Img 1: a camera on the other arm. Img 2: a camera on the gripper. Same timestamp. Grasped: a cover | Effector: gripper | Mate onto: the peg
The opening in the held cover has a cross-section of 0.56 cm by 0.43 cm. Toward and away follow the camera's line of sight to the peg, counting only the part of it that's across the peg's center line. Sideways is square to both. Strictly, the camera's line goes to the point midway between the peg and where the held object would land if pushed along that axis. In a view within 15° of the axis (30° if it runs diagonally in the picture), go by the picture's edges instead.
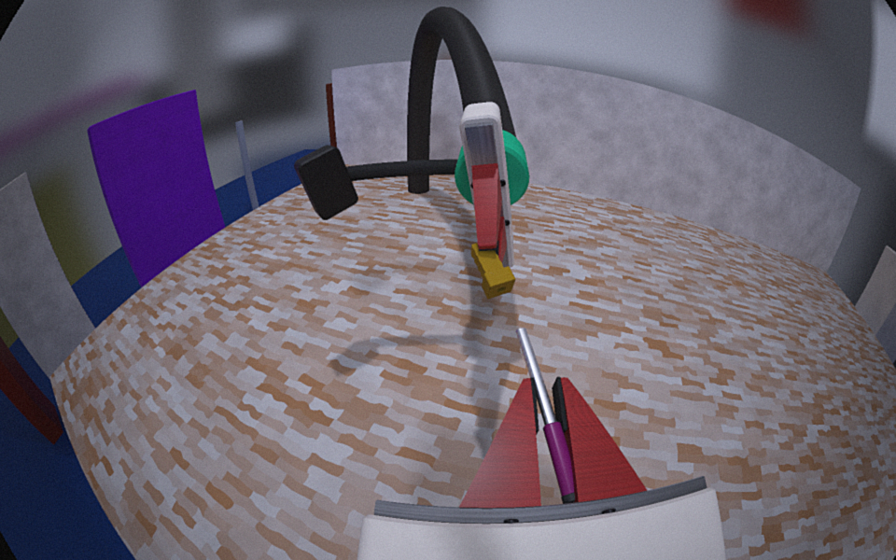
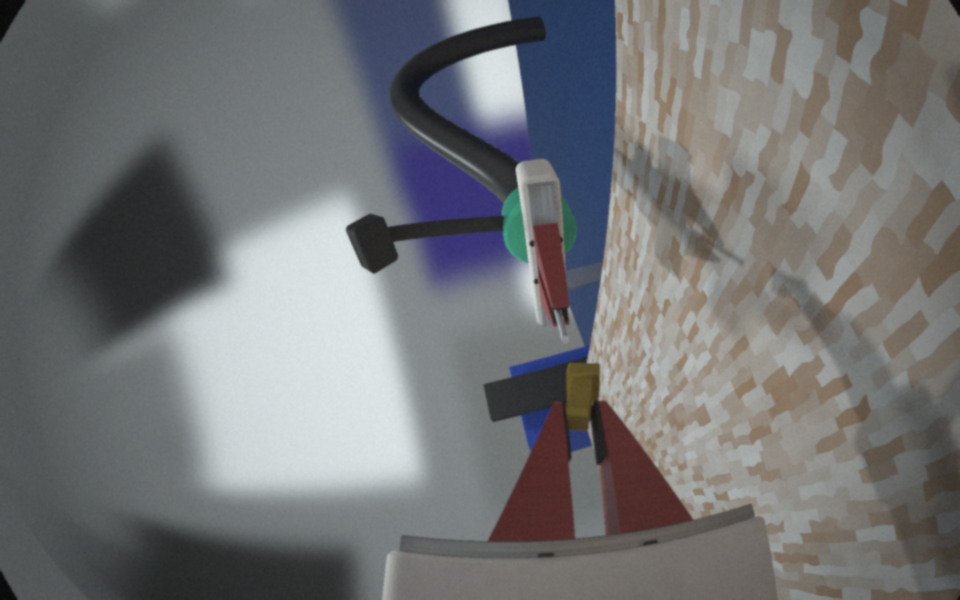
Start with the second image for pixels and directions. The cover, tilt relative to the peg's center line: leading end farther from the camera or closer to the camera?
farther
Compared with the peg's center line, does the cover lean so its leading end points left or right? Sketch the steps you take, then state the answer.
Leading end at [584, 377]
30 mm back along its center line: [577, 417]
If it were straight, that would be at [597, 428]
The difference has a component of 16.8 px left
At about 2.58 px/mm, that's 16.8 / 2.58 = 6.5 mm
Its back end leans asin(6.5 / 30) = 13° that way, so its leading end points right
So: right
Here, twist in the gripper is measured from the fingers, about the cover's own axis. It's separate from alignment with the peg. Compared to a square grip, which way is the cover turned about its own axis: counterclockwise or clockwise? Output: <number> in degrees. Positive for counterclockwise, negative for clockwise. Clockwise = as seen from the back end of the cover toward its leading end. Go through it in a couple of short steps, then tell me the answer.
Across its leading end, its midline runs from [569, 377] to [600, 377]
Square in the fingers, that would run from [569, 375] to [599, 379]
So it's rolled about 7° counterclockwise
So: 7
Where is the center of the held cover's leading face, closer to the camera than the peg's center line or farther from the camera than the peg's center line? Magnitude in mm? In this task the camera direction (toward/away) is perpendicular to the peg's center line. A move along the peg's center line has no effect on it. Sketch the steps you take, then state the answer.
The second image: leading end at [584, 377], peg at [565, 339]
The first image: leading end at [501, 289], peg at [521, 330]
Let g be the gap along the axis, d the offset away from the second image's camera, and s the offset to the right in the second image
s ≈ 4.2 mm
In the second image it looks 19.2 mm out along the axis: 0.61 g + 0.79 d - 0.01 s = 19.2
In the first image it looks 25.0 mm out along the axis: 0.82 g - 0.27 d - 0.5 s = 25.0
Solving: g = 32.7 mm, d = -0.9 mm
So: closer, 0.9 mm
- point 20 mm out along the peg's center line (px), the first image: [510, 300]
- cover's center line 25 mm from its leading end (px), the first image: [483, 254]
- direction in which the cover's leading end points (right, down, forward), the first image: [0.35, 0.81, -0.47]
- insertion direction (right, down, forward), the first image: [0.13, 0.69, -0.71]
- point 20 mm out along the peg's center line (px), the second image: [571, 363]
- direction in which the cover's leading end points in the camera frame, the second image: [0.32, -0.33, 0.89]
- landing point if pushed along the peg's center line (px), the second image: [572, 336]
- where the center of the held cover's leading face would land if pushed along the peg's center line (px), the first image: [517, 336]
